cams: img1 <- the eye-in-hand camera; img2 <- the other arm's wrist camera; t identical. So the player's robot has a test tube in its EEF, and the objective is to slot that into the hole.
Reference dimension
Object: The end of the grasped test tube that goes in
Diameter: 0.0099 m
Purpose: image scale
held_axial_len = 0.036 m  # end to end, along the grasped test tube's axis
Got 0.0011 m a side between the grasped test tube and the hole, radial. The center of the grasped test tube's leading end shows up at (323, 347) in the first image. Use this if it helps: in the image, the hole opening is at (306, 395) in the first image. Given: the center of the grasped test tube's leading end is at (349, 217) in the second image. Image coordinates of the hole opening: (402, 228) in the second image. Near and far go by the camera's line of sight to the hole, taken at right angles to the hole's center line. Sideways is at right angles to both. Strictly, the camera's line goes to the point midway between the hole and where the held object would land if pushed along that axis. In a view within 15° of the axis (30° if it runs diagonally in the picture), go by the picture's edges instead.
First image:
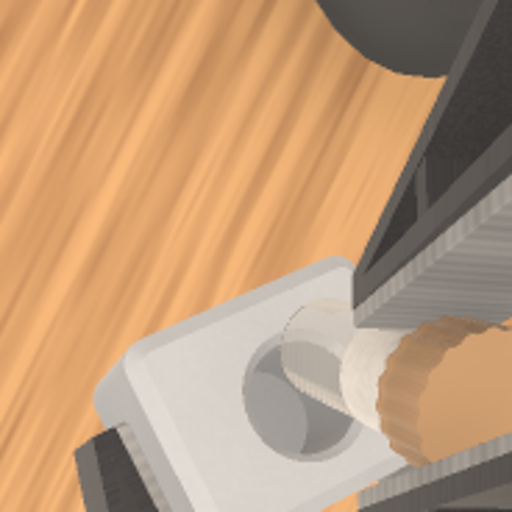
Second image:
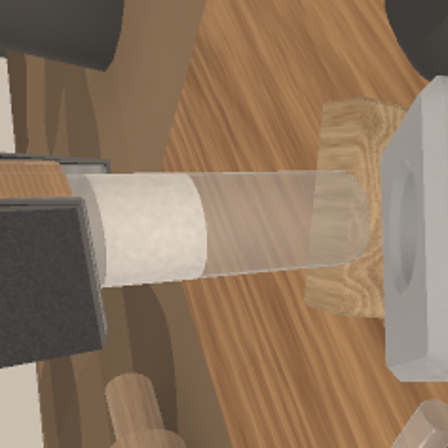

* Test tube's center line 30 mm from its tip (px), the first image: (457, 398)
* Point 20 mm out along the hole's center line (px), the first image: (386, 350)
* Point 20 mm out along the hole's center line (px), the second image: (203, 220)
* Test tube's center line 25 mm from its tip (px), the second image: (105, 231)
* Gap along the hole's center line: 5 mm
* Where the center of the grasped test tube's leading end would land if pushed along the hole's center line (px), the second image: (394, 219)
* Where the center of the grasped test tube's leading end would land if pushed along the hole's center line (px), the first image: (306, 358)
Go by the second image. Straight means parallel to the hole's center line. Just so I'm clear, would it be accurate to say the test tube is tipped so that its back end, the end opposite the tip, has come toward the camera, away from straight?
Yes
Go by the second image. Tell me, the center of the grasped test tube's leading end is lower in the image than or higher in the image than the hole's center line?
Higher
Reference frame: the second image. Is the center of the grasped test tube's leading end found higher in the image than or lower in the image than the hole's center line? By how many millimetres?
Higher, 1 mm
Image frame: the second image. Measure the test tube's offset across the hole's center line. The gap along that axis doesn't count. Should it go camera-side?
Yes.
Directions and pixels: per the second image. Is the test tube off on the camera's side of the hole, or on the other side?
the other side
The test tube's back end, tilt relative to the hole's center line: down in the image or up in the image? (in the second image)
Down
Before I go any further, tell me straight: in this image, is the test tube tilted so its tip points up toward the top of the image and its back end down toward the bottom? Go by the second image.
Yes
